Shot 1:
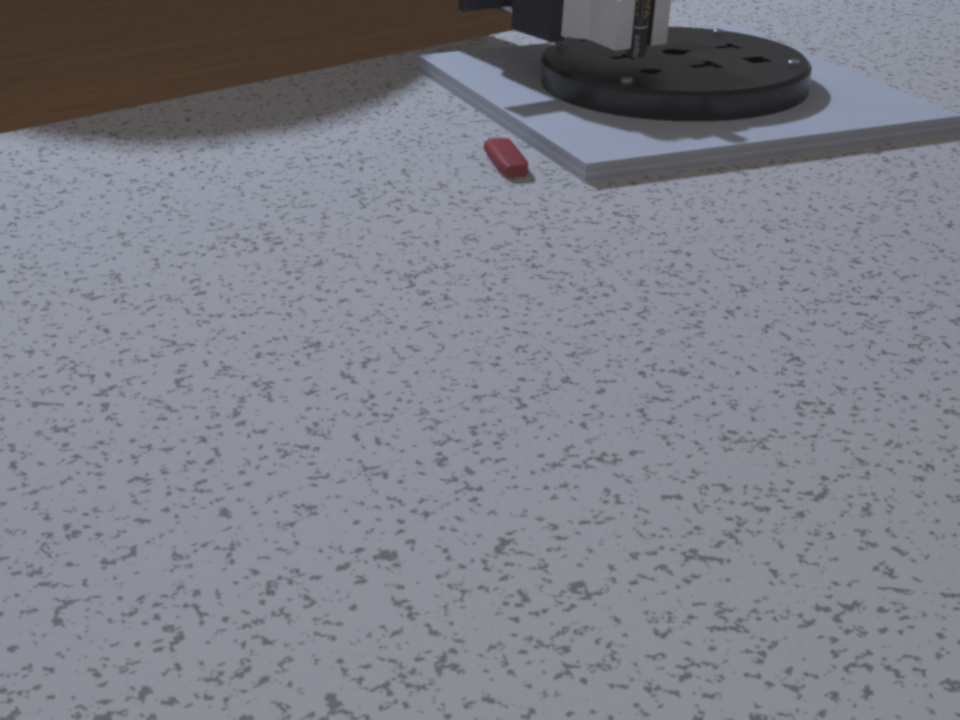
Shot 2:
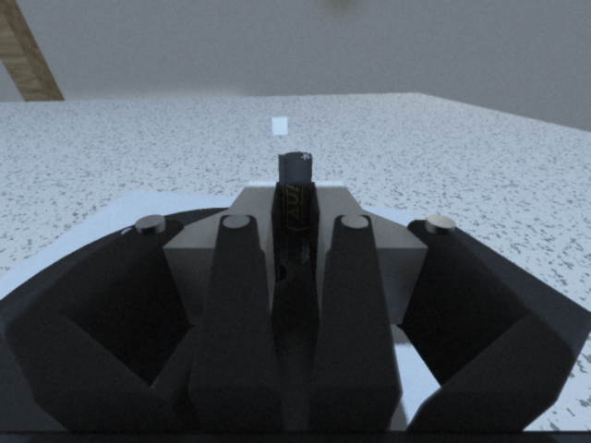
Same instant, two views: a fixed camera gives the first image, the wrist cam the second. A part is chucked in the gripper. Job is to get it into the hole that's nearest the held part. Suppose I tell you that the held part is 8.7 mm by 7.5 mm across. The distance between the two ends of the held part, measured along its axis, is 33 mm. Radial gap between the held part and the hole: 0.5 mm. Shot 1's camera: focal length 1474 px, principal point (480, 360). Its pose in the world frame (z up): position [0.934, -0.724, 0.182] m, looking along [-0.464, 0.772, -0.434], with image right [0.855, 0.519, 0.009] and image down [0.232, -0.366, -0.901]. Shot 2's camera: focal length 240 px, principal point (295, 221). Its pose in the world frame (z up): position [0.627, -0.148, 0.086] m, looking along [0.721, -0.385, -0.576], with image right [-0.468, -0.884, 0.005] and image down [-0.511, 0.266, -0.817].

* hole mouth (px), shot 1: (649, 71)
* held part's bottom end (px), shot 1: (635, 55)
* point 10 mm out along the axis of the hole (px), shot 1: (651, 47)
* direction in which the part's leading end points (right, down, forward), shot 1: [-0.05, 0.87, 0.49]
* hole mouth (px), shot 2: (274, 271)
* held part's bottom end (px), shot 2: (297, 256)
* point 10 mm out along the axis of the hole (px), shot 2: (273, 249)
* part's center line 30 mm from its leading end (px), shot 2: (297, 165)
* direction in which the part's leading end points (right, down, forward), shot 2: [0.00, 0.86, 0.52]
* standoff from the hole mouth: 7 mm
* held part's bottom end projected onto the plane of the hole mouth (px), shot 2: (297, 272)
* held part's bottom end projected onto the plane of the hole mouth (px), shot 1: (634, 73)

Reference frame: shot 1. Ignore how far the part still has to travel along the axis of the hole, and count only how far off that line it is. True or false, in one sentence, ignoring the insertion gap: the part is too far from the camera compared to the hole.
False, it is not too far from the camera.

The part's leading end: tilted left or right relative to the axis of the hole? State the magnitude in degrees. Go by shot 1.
left, 3°

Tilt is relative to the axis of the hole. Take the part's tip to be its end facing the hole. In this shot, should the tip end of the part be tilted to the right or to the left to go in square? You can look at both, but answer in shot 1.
It should be tilted to the right.

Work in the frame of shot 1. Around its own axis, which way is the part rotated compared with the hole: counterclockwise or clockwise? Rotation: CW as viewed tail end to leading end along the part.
counterclockwise

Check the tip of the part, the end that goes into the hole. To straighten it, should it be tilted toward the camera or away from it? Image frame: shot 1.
Toward the camera

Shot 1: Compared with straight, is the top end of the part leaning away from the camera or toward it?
Toward

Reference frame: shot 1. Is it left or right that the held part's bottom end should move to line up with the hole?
right

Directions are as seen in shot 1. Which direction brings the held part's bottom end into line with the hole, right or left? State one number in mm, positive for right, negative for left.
6
